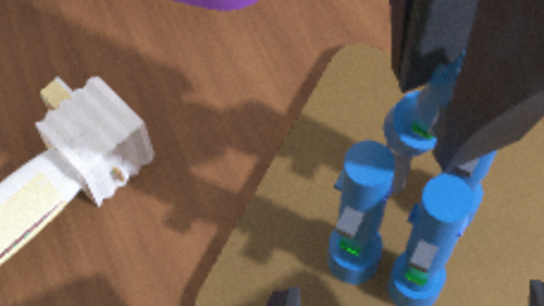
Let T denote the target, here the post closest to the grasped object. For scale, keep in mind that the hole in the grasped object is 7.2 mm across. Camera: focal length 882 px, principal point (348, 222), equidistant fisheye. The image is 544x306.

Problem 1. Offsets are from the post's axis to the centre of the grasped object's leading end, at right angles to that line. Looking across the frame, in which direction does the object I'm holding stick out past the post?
To the right.
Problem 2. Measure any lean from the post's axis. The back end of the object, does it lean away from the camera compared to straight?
No
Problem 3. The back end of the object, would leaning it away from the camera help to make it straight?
Yes
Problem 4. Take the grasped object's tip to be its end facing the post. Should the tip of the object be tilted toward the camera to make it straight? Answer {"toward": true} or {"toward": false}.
{"toward": true}
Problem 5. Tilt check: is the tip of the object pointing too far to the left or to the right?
left
